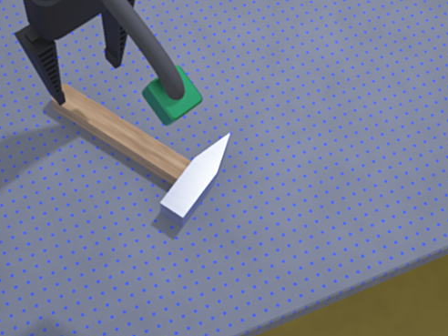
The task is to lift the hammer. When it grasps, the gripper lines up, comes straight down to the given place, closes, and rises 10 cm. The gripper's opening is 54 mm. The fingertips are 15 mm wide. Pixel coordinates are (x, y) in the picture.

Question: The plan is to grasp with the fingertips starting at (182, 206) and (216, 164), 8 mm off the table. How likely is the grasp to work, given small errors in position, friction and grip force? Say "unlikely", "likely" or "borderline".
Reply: unlikely
